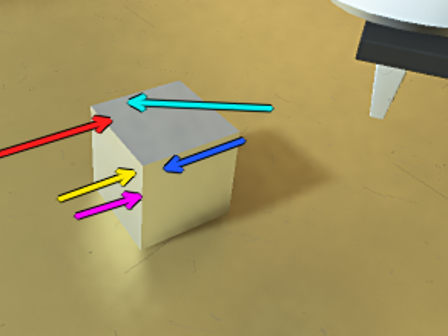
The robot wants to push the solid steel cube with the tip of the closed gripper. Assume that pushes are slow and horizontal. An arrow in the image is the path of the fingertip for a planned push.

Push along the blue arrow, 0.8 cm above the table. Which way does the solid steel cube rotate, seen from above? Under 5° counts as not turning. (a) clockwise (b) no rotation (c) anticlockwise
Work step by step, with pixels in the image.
The push goes from [242, 140] to [167, 168].
In the image, it goes mostly left.
The center of mass is at [161, 160]. Projected to the push's height, it's at [160, 185].
The push's line passes above the center of mass.
Pushing left, above the center of mass, turns it counterclockwise.
Answer: c
